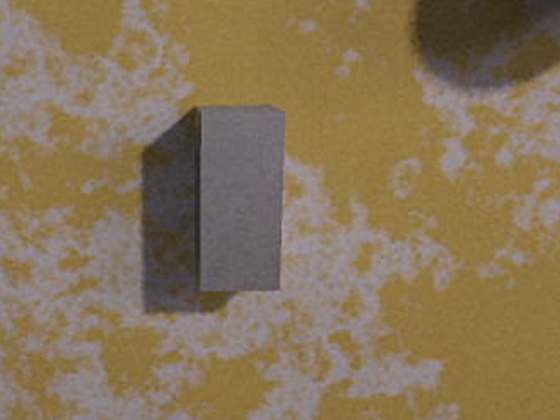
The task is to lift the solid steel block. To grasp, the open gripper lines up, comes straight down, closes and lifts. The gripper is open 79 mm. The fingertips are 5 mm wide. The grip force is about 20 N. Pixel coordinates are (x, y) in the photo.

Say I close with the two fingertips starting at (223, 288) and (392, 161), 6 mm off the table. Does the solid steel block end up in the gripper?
No
